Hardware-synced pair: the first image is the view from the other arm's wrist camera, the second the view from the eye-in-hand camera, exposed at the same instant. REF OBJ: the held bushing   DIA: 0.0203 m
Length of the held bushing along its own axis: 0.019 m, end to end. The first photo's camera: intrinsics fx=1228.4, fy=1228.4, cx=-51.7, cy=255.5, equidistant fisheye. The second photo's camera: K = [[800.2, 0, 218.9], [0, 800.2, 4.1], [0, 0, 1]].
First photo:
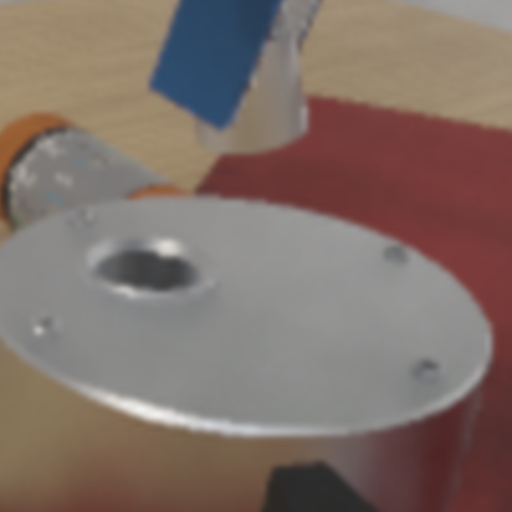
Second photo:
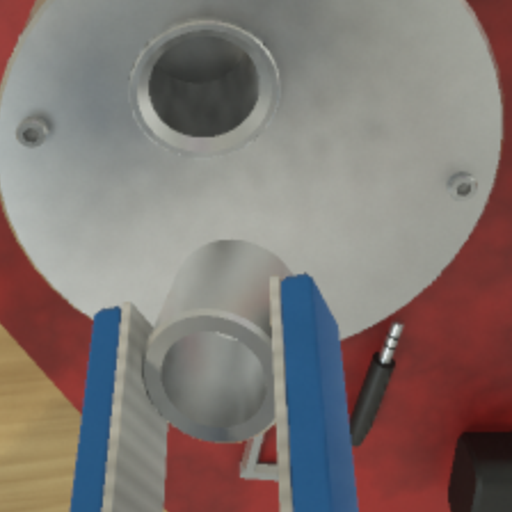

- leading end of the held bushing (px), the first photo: (252, 130)
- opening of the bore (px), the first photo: (149, 263)
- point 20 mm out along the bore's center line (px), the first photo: (157, 168)
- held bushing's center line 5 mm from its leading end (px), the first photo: (248, 104)
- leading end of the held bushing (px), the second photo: (236, 299)
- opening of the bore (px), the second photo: (204, 92)
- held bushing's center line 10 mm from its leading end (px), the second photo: (225, 337)
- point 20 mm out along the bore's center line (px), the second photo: (211, 146)
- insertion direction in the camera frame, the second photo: [-0.07, -0.33, 0.94]
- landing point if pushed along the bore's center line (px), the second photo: (221, 184)
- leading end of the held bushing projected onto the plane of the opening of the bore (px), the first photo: (232, 296)
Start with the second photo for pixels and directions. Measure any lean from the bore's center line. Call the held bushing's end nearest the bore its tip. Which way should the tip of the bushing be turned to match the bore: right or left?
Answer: Left
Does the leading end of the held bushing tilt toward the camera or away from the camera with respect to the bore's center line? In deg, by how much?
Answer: 9° away
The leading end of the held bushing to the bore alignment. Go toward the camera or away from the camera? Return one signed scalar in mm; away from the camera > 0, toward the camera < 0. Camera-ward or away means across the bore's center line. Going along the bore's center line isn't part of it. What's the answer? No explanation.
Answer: -20.0
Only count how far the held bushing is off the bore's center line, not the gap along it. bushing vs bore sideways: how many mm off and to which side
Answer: 1.0 mm, right
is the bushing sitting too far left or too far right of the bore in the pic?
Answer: too far right
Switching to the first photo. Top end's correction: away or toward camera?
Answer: away
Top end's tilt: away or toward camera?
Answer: toward
